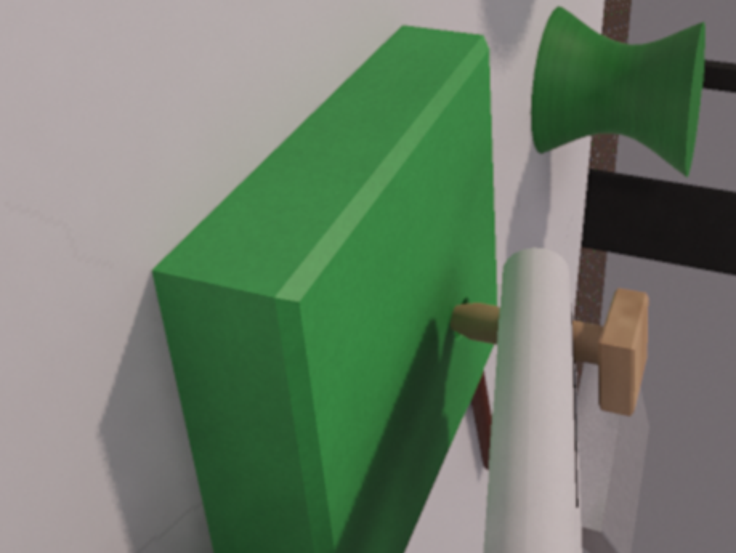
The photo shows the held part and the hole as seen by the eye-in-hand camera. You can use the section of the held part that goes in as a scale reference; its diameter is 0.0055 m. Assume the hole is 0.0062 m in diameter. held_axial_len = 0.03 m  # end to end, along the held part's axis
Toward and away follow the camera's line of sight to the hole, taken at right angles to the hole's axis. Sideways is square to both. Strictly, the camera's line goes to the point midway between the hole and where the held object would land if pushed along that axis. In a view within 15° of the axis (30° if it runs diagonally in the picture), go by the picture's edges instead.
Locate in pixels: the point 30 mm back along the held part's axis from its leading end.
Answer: [640, 353]

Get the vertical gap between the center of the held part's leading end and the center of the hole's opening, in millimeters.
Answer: 0 mm

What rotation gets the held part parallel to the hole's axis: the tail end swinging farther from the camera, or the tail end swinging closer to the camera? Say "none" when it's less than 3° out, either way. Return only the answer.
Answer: none

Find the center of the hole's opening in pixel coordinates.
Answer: [462, 318]

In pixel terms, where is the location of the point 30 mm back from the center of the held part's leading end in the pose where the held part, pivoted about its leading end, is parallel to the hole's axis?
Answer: [640, 357]

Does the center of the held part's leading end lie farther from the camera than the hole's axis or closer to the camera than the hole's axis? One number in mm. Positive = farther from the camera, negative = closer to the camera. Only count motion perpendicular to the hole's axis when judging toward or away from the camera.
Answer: -5

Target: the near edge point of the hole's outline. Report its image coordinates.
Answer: [457, 317]

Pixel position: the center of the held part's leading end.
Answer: [455, 317]

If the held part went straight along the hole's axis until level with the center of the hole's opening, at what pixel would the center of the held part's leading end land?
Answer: [453, 317]

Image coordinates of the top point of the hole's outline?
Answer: [466, 299]

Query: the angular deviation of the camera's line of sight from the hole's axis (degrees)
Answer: 73.4°
